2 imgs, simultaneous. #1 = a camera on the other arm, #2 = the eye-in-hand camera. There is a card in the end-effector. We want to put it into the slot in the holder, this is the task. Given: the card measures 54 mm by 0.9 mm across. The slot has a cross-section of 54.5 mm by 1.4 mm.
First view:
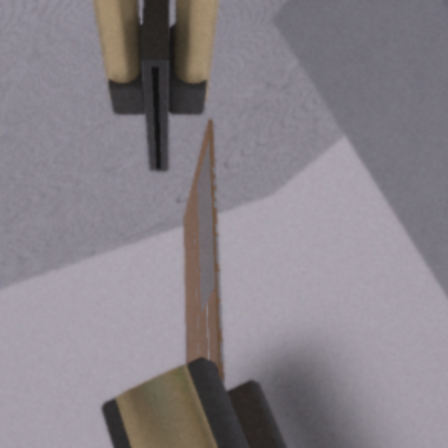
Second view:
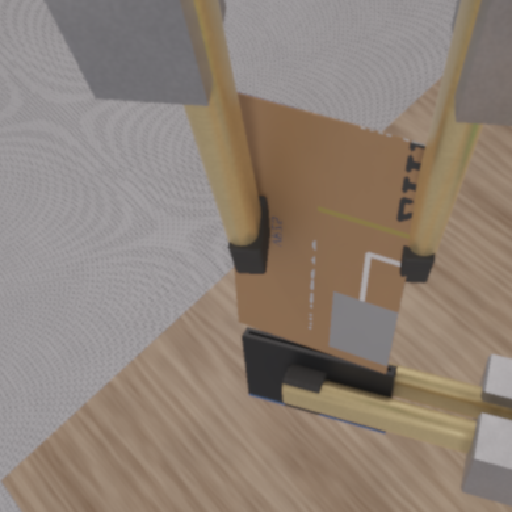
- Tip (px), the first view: (195, 175)
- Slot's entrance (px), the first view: (157, 126)
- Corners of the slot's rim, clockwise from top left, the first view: (151, 68), (158, 69), (161, 168), (156, 168)
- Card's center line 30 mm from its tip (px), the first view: (199, 318)
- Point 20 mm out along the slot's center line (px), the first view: (155, 213)
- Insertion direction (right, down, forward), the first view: [0.00, -0.90, 0.43]
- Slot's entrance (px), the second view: (318, 350)
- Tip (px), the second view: (310, 346)
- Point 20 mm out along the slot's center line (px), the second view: (319, 312)
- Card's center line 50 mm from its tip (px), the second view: (316, 233)
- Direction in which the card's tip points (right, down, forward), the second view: [-0.10, 0.70, 0.71]
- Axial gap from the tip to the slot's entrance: 12 mm
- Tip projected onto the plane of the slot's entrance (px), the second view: (310, 368)
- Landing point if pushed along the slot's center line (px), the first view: (195, 126)
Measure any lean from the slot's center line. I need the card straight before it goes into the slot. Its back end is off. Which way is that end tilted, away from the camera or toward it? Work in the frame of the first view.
Toward the camera.
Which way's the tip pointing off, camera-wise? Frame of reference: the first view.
Away from the camera.
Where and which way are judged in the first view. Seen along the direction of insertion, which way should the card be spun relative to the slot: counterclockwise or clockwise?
It should be spun counterclockwise.
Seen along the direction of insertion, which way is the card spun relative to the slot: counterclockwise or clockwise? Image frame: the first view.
It's spun clockwise.
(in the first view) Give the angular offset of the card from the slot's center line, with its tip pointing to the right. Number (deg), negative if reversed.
-1
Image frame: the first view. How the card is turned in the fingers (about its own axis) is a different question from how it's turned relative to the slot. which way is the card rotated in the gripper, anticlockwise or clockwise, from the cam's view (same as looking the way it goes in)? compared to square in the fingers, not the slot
clockwise
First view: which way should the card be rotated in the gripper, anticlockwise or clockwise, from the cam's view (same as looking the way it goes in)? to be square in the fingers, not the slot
anticlockwise
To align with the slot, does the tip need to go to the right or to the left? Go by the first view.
Left
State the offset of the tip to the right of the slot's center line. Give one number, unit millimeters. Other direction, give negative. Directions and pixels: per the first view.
9
